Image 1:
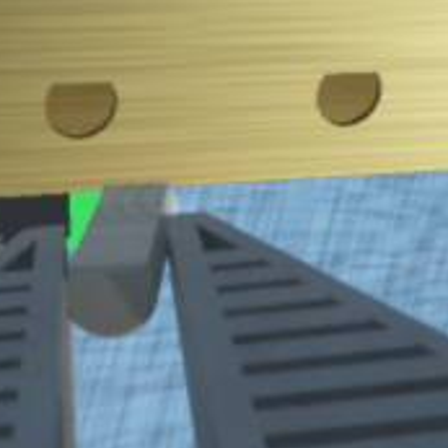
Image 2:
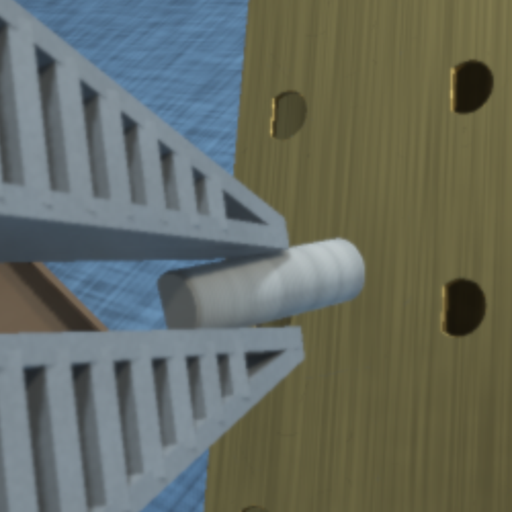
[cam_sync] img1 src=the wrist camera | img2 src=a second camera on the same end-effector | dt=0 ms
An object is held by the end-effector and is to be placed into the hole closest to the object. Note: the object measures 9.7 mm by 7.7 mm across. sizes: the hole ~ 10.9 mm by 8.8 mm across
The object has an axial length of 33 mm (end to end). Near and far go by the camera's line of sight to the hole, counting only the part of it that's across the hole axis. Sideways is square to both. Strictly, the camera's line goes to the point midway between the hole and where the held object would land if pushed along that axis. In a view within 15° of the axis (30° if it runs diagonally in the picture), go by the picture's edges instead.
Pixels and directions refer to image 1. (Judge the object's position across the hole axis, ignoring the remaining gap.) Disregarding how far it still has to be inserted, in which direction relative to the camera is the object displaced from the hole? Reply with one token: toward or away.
toward
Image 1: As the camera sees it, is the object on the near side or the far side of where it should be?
the near side
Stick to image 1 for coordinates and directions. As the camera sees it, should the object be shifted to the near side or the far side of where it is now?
the far side
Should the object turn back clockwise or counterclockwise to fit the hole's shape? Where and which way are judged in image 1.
clockwise
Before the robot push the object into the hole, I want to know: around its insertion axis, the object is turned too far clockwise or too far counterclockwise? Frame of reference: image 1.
Too far counterclockwise
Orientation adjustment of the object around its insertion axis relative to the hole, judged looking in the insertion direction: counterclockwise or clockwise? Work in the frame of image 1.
clockwise
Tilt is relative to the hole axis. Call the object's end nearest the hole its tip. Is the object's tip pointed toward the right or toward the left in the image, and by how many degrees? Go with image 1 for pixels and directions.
Toward the right, 12.0°
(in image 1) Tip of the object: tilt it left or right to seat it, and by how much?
Left by 12.0°
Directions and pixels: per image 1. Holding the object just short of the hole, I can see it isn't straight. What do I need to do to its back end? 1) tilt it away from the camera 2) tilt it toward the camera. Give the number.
1
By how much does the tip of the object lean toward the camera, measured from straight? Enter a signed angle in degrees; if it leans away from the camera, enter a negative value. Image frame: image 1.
-17.8°
